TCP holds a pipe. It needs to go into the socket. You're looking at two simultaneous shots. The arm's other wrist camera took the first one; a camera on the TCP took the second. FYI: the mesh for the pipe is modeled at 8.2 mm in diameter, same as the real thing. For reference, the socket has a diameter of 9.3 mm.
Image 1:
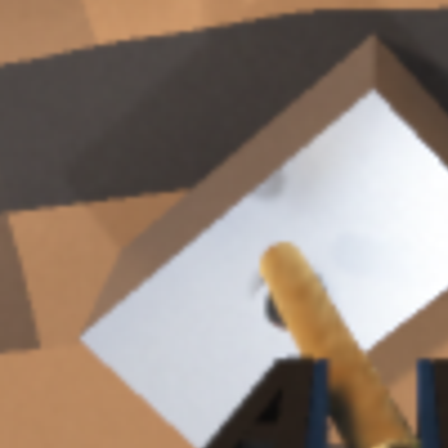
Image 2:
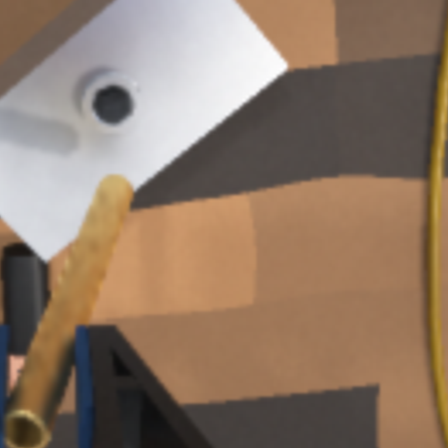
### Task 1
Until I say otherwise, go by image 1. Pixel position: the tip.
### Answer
(282, 264)
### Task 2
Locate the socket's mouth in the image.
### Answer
(290, 307)
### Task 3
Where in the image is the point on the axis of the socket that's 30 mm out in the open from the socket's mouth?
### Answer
(278, 387)
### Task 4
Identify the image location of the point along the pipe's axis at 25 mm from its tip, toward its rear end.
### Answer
(308, 311)
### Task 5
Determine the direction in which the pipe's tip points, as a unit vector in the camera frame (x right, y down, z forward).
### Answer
[-0.25, -0.20, 0.95]
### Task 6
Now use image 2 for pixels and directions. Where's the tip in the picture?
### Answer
(115, 190)
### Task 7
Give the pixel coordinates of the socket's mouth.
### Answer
(112, 105)
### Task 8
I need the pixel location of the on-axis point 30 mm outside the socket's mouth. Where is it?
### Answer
(122, 145)
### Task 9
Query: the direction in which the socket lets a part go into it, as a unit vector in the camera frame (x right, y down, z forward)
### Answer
[-0.02, -0.32, 0.95]
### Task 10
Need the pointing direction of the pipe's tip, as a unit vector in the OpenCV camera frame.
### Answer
[0.22, -0.42, 0.88]
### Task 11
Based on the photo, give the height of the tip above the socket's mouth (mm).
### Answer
14.8
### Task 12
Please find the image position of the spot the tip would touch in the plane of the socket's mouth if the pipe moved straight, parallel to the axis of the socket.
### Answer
(111, 168)
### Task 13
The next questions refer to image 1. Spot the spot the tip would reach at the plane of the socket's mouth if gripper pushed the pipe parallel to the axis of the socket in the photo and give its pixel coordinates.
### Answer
(288, 231)
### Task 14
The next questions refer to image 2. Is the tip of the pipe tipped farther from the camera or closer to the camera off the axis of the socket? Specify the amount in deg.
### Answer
4° closer
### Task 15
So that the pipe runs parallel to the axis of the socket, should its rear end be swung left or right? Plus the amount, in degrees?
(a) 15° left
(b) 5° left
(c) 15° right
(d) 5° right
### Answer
c
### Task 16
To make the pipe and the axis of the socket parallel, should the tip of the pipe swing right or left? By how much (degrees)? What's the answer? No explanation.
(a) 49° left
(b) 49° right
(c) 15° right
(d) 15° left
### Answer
d
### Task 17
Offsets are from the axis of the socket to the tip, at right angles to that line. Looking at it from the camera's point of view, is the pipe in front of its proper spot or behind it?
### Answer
behind
